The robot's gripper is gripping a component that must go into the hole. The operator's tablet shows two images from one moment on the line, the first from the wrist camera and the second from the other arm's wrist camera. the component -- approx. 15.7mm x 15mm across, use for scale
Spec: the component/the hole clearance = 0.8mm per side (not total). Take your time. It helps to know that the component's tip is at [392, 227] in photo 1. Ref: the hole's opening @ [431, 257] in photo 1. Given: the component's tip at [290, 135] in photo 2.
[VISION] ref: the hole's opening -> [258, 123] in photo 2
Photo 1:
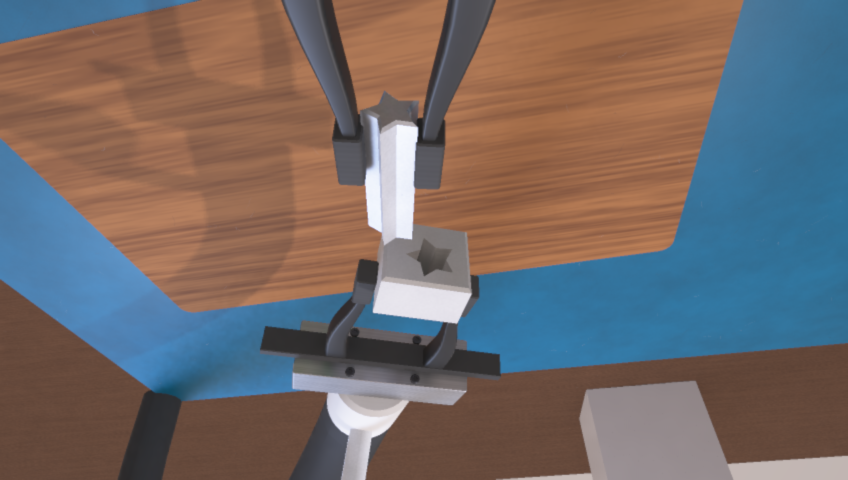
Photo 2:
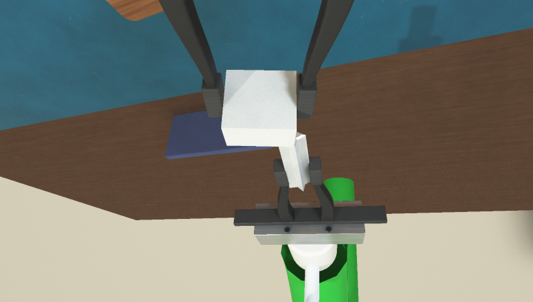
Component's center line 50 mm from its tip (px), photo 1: [392, 123]
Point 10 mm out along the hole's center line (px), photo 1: [438, 239]
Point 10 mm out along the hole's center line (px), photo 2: [258, 131]
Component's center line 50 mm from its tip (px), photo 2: [299, 178]
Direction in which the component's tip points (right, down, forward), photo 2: [-0.18, -0.54, -0.82]
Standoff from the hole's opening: 12.9 mm
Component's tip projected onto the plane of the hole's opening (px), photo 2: [291, 124]
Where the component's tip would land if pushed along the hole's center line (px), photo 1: [386, 251]
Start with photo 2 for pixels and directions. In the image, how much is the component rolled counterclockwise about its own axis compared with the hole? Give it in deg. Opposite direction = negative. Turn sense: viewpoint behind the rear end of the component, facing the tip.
0.0
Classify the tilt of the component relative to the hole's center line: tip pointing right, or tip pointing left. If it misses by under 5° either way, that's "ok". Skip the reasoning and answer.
Left
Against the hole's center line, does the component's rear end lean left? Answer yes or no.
No
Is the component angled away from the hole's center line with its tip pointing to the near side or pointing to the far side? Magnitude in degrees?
Far side, 10.9°
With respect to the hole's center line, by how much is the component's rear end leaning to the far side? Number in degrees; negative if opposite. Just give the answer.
-10.9
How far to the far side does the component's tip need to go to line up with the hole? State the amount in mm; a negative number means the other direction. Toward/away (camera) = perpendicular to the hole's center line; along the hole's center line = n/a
+0.4
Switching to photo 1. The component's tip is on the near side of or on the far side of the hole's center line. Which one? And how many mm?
Near side, 3.9 mm
